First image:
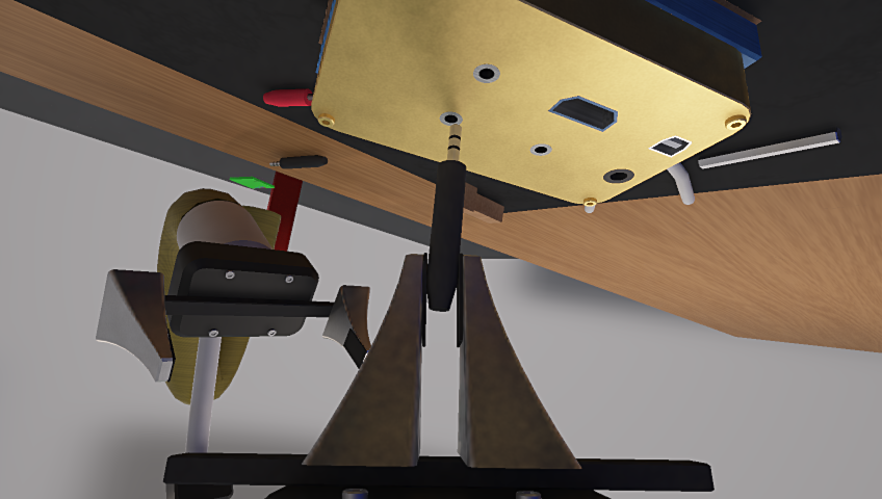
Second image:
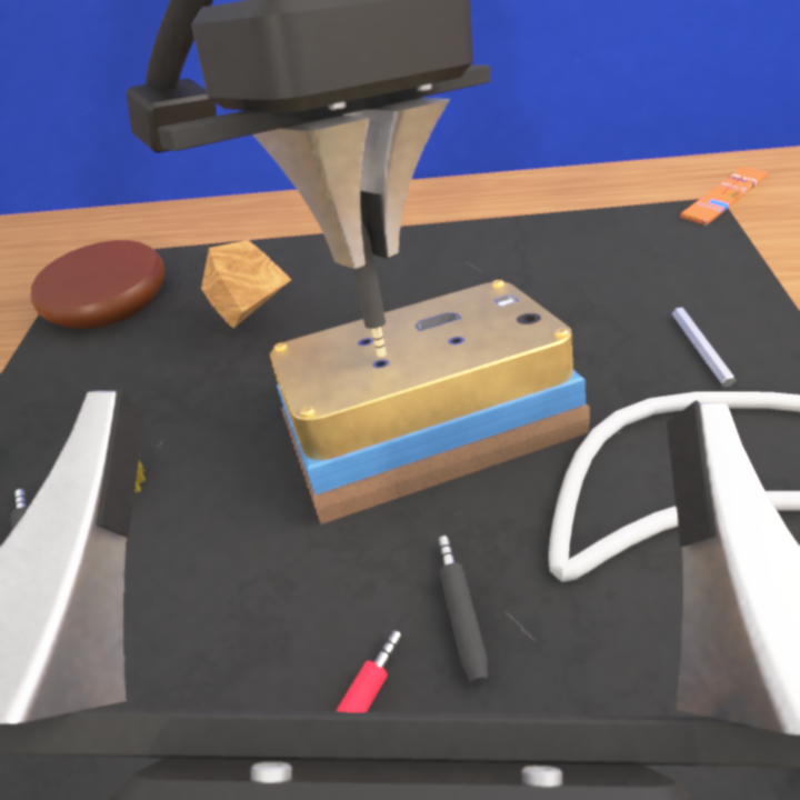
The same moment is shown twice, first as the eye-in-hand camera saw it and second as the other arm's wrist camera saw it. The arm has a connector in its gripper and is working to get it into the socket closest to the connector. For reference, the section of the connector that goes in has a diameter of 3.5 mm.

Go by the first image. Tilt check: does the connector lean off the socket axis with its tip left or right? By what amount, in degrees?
0 degrees

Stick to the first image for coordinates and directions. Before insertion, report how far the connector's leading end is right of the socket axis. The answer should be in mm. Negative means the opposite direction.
1.7

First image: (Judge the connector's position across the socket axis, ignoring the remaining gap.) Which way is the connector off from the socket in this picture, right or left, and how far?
Right, 1.7 mm

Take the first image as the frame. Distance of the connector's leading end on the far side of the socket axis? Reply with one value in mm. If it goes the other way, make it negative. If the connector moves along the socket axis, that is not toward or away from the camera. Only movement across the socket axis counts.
-0.6

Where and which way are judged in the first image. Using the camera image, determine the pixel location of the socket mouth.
(451, 119)

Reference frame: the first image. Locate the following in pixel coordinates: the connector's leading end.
(456, 126)

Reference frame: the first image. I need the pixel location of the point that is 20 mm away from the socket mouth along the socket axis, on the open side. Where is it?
(445, 177)

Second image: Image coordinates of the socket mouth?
(380, 363)

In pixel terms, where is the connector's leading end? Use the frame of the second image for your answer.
(381, 355)

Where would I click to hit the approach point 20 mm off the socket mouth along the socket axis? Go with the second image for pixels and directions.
(371, 318)

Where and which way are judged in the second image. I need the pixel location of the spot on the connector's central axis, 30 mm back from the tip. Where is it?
(367, 285)

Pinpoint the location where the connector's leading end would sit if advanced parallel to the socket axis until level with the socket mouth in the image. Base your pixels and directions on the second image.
(383, 361)

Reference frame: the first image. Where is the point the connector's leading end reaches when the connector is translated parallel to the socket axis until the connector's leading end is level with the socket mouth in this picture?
(456, 118)
